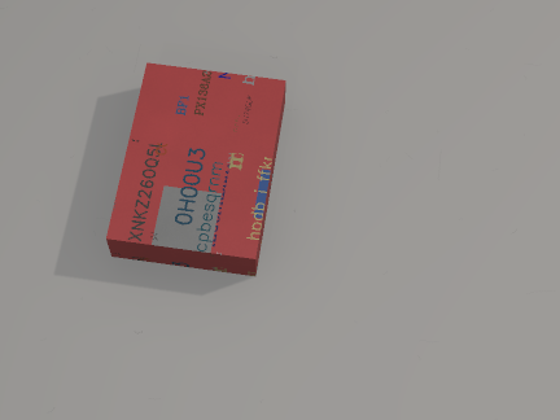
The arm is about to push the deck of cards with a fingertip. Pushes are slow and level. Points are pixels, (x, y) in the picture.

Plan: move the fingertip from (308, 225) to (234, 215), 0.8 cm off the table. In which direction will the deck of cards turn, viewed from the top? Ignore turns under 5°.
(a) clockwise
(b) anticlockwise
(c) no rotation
a
